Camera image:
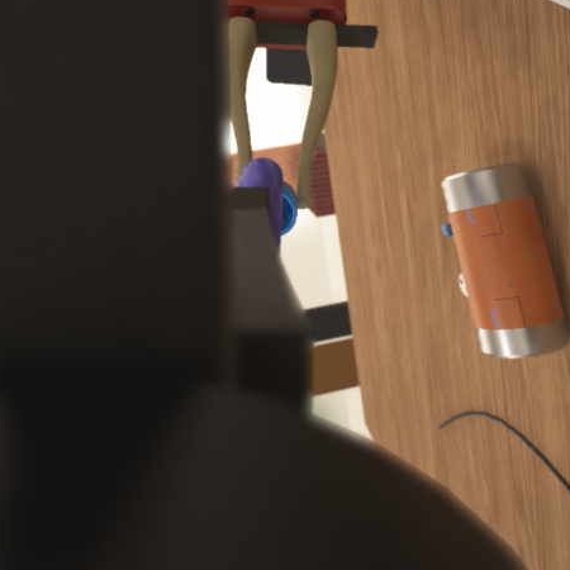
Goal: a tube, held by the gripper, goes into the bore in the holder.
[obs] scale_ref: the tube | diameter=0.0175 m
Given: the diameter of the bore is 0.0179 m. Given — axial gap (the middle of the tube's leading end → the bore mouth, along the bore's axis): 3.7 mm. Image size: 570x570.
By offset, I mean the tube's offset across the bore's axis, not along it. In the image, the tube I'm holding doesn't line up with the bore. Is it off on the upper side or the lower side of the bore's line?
upper

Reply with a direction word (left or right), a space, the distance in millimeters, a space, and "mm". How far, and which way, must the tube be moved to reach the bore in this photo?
right 3.9 mm

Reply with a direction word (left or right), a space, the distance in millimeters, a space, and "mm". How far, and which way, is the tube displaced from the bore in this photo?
left 3.9 mm
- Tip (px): (262, 177)
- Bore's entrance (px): (272, 213)
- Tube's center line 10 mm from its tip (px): (261, 182)
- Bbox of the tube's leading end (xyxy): [241, 157, 283, 198]
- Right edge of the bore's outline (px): (292, 213)
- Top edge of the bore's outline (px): (272, 193)
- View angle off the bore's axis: 16°
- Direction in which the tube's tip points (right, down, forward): [0.00, -0.20, 0.98]
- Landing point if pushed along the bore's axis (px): (263, 176)
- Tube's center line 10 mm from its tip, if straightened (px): (261, 182)
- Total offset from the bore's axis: 17.2 mm
